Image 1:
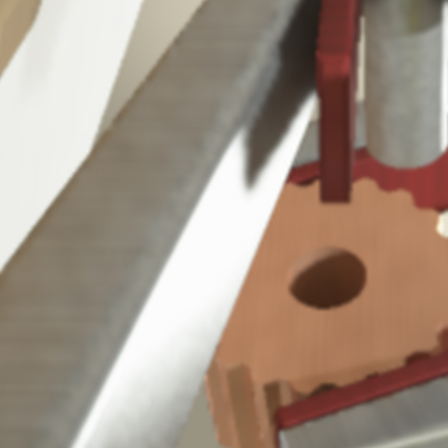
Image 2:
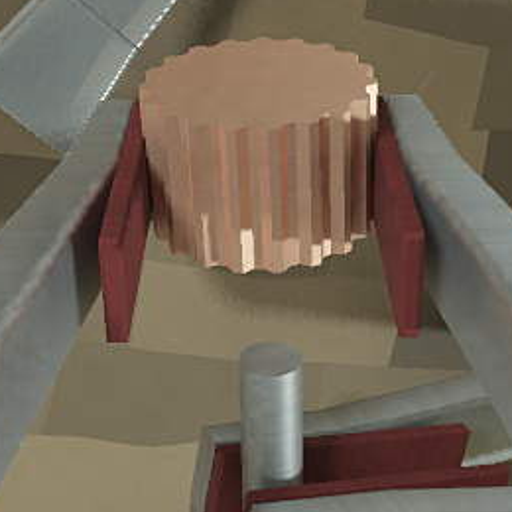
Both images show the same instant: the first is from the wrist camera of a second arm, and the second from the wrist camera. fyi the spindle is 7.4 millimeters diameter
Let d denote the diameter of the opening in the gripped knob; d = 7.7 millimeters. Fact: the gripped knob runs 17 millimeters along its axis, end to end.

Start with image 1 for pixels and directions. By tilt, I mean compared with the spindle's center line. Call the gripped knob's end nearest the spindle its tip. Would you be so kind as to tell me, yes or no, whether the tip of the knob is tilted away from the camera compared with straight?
No
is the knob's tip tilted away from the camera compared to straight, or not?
no
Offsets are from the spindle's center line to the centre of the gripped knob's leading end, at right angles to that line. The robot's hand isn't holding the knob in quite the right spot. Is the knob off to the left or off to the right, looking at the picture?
It's off to the left.
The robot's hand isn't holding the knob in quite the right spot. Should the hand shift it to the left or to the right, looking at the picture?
It should shift it to the right.
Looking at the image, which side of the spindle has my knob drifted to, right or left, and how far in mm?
Left, 7.6 mm
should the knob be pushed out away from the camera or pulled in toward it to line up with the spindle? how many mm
pushed out away from the camera, 2.4 mm
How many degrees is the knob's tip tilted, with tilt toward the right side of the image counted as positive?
-3°
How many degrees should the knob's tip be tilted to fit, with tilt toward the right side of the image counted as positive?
3°
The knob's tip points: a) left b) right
a
